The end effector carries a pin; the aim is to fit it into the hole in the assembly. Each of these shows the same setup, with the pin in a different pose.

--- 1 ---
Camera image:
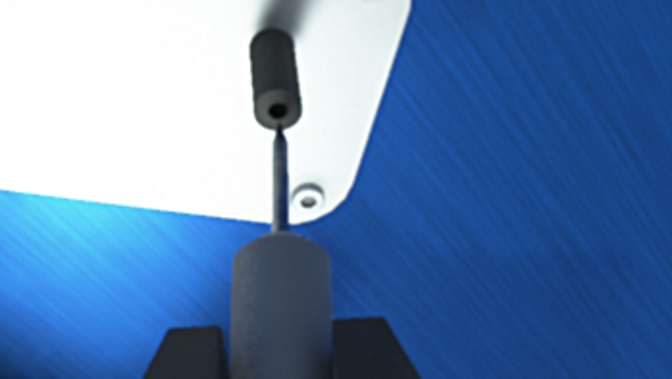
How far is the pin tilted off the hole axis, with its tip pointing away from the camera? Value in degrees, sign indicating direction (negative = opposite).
-12
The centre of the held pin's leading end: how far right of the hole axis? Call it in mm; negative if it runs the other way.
0
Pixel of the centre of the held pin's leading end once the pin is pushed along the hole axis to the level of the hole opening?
[279, 123]
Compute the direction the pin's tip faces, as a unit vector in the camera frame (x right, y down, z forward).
[-0.02, -0.81, 0.59]

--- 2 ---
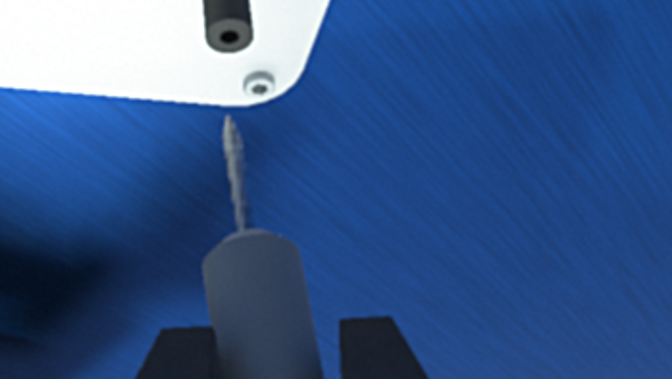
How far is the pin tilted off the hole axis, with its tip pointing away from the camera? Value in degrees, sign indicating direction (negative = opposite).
0
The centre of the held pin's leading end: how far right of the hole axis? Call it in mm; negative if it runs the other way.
-1
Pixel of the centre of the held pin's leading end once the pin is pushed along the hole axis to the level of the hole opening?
[222, 52]
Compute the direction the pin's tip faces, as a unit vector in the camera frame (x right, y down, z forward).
[-0.16, -0.83, 0.53]

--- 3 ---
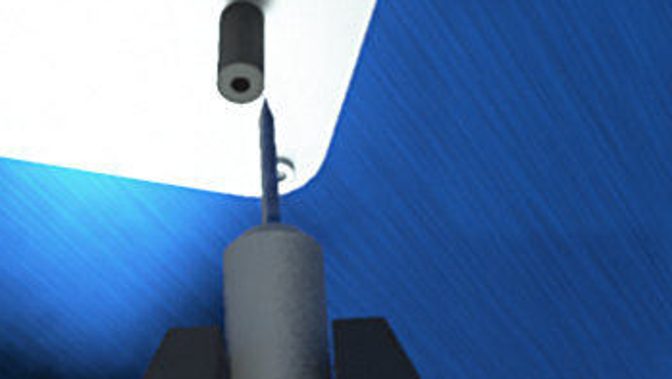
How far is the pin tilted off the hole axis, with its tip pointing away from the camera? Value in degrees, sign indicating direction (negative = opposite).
-19
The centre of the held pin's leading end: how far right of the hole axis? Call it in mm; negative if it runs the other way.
3
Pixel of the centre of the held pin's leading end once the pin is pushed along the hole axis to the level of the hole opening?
[264, 76]
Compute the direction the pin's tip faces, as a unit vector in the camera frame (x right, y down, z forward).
[-0.06, -0.89, 0.46]
